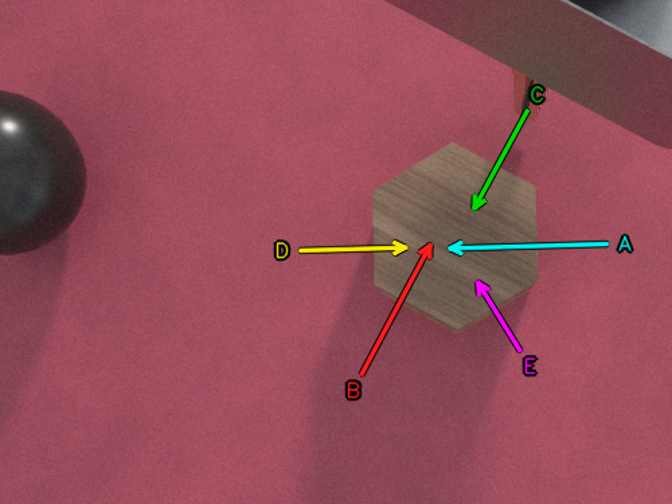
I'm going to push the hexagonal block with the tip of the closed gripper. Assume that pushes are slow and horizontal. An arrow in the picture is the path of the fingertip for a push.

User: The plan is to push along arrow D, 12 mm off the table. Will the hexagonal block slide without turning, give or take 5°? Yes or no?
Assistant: Yes
